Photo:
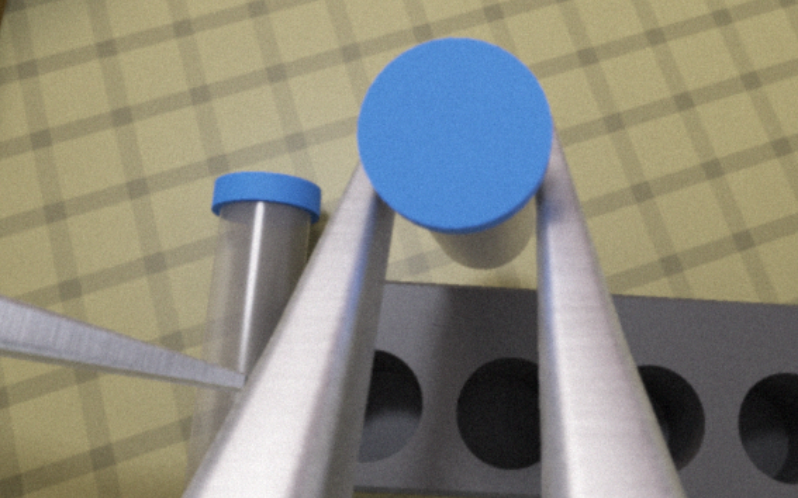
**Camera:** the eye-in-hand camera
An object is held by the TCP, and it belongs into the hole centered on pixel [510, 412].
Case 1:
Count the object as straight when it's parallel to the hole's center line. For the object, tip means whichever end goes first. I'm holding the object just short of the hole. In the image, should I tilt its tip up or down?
Down

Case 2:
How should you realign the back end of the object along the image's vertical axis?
Tilt it up

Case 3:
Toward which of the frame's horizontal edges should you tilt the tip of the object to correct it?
Toward the bottom edge

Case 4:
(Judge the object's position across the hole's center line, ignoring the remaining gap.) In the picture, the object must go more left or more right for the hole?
More right

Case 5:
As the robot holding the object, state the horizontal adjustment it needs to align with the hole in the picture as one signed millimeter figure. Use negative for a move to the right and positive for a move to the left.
-6 mm

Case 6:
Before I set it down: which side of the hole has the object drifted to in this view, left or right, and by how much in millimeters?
Left, 6 millimeters

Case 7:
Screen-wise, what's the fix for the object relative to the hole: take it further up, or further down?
Take it further down on the screen.

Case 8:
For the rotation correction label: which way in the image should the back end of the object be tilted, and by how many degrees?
Right, 5°

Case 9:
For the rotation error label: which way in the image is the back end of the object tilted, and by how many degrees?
Left, 5°

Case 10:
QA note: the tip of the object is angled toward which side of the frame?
Right
